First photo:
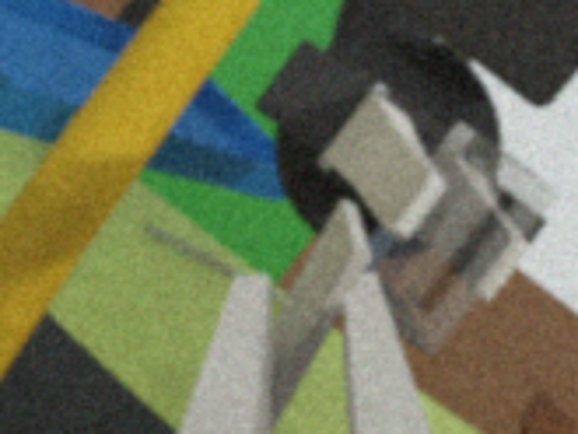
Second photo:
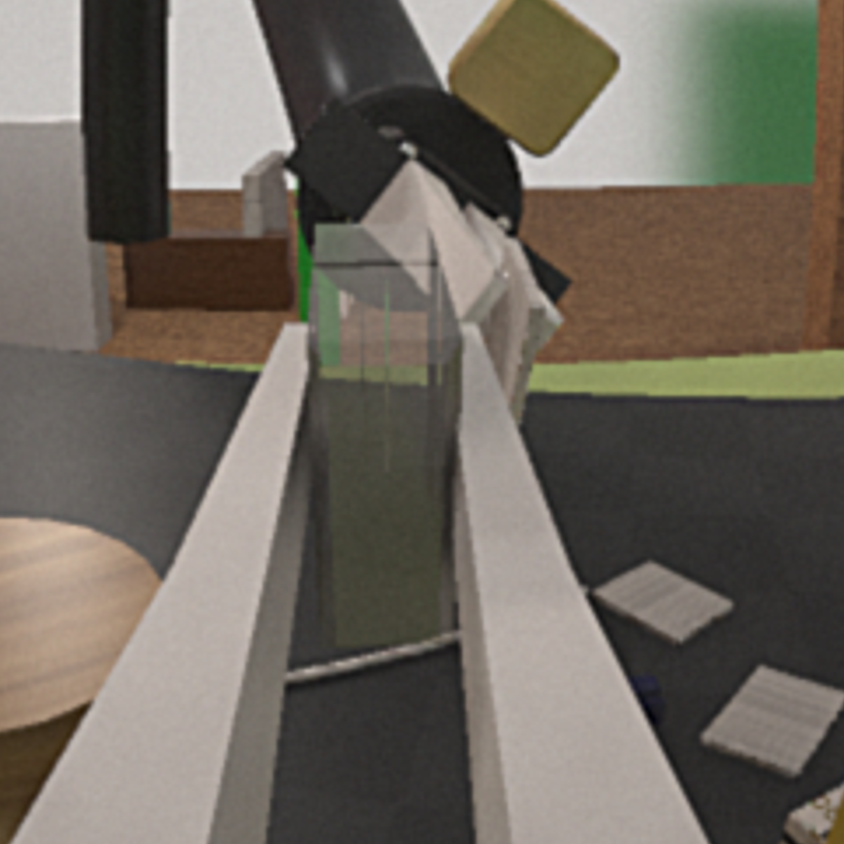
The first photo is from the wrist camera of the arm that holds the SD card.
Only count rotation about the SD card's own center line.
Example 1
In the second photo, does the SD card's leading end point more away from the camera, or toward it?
toward

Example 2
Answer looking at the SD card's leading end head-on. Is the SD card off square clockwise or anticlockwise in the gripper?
anticlockwise

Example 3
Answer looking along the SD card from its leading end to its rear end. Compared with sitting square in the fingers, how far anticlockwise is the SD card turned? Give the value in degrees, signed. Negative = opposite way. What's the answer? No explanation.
30
